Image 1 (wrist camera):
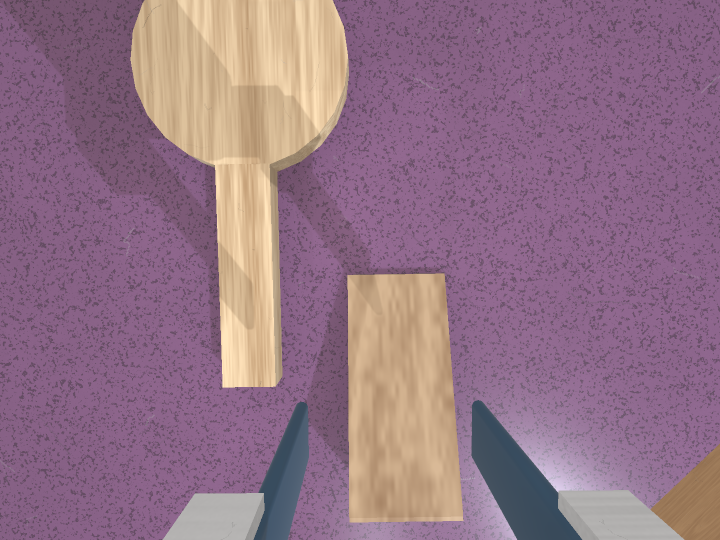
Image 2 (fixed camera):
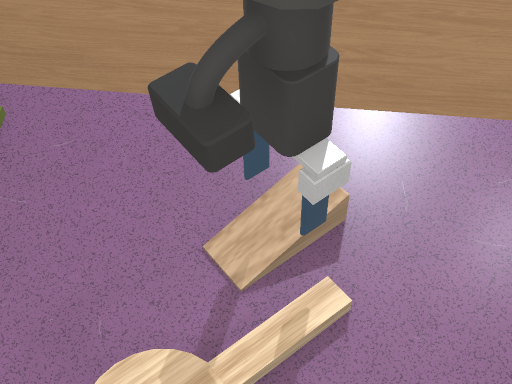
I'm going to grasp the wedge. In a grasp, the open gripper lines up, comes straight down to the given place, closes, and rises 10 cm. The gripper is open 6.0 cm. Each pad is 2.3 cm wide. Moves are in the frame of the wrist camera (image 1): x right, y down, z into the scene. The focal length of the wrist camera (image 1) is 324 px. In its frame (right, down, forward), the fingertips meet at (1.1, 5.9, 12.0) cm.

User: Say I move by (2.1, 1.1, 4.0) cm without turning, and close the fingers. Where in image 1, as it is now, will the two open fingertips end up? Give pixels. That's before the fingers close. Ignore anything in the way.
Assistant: (364, 412) and (485, 411)

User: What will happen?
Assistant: A finger hits the wedge on the way in.
